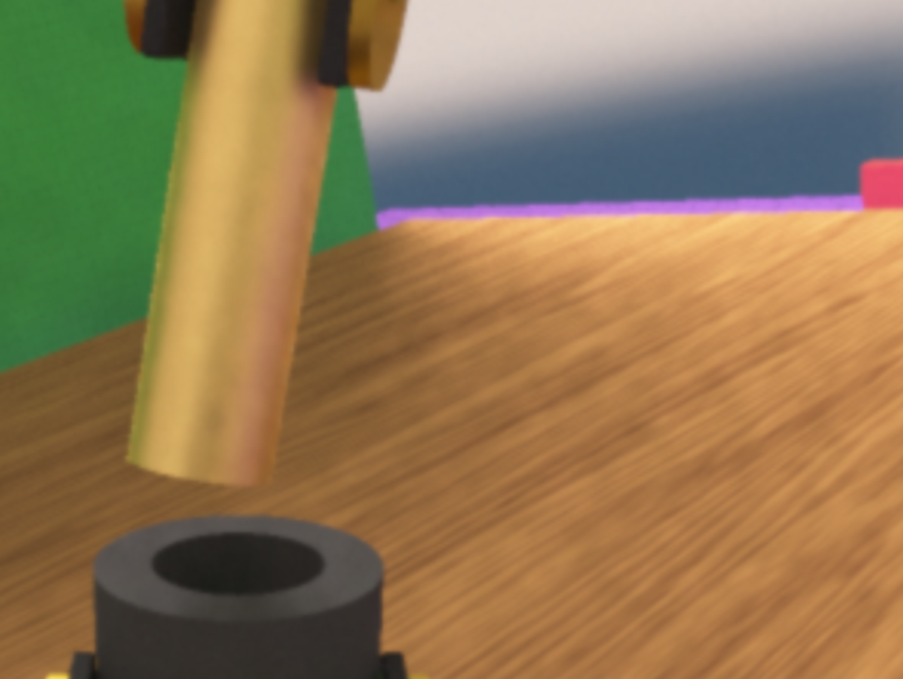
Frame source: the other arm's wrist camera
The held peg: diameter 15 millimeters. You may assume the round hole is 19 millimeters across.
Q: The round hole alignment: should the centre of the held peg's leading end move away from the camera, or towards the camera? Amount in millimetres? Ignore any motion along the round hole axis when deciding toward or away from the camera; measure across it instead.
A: away, 4.6 mm
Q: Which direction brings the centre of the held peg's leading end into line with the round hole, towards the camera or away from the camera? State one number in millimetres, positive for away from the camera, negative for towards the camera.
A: +4.6
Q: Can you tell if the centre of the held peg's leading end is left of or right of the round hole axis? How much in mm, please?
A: left, 4.1 mm
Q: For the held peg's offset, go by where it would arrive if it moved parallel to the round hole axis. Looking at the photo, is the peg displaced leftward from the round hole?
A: Yes
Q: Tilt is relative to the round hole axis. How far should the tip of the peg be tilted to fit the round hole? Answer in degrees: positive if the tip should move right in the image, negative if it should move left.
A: +9°
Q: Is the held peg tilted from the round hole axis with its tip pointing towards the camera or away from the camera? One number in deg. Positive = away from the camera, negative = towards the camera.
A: -8
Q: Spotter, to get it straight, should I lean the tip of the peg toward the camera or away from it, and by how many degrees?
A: Away from the camera, 8°
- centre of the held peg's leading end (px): (199, 469)
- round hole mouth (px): (238, 561)
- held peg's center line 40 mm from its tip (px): (263, 72)
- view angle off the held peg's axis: 81°
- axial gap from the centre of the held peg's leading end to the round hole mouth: 12.0 mm
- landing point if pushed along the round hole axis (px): (200, 577)
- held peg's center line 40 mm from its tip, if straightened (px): (195, 60)
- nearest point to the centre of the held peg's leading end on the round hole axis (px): (238, 456)
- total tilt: 12°
